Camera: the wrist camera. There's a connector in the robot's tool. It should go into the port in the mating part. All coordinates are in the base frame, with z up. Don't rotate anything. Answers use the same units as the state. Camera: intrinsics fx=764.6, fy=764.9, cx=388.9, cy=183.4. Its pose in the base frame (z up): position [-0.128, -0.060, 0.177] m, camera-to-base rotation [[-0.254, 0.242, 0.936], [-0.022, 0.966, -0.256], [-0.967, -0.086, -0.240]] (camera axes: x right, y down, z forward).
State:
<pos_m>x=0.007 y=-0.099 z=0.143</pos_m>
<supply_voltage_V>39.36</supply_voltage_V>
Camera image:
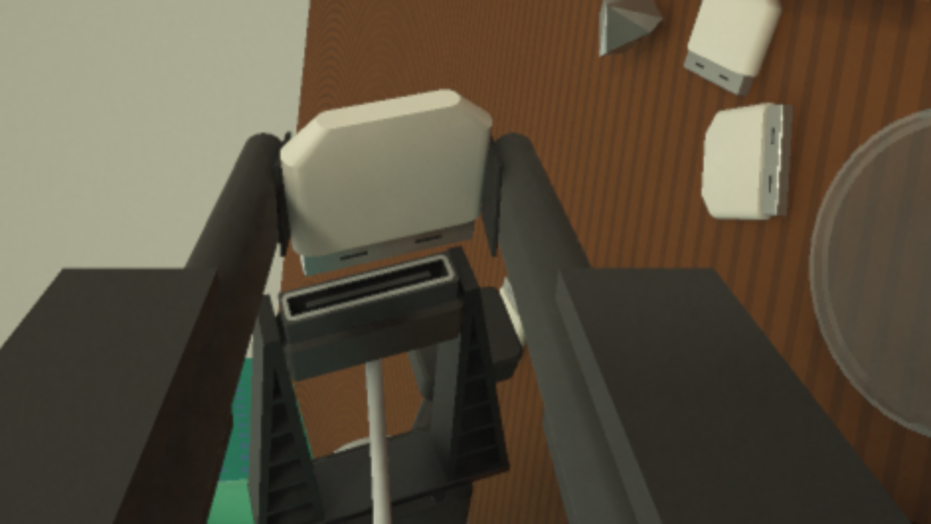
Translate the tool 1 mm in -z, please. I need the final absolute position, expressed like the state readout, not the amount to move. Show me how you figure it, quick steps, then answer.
Now at x=0.007 y=-0.099 z=0.143
Move by x=0.000 y=0.000 z=-0.001
x: 0.007 + 0.000 = 0.007
y: -0.099 + 0.000 = -0.099
z: 0.143 - 0.001 = 0.142
=> x=0.007 y=-0.099 z=0.142

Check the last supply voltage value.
39.36 V
